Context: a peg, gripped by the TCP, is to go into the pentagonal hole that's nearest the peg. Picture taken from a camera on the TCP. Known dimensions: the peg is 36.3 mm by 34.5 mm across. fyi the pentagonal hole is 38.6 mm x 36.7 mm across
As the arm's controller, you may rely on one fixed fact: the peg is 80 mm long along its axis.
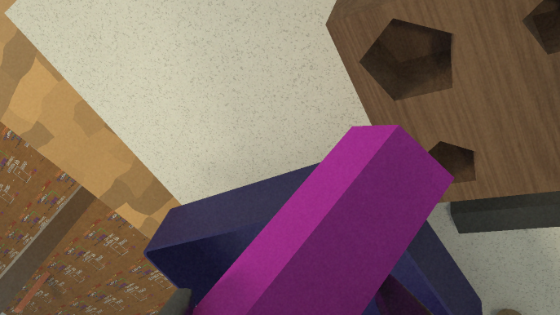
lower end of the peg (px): (399, 160)
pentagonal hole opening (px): (409, 62)
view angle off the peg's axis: 62°
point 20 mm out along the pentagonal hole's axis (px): (407, 89)
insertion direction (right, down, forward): [0.31, -0.55, 0.77]

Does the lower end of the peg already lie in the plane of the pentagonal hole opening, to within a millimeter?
no
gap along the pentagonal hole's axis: 48.0 mm
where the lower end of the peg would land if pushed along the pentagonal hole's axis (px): (407, 82)
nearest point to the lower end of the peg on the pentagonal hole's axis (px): (402, 137)

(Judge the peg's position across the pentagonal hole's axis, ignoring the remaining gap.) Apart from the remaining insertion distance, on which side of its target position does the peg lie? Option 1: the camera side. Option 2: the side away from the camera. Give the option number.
2

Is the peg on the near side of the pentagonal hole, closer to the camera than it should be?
No

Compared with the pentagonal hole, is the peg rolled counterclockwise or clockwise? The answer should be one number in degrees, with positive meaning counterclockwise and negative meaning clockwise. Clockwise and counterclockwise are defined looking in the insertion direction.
-22

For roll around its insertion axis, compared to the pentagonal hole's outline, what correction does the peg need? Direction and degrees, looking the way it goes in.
Counterclockwise 22°

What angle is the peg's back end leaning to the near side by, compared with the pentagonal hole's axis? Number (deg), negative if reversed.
-16

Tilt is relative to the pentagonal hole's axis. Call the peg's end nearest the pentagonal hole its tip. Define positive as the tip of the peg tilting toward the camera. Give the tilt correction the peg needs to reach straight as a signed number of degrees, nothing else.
-16
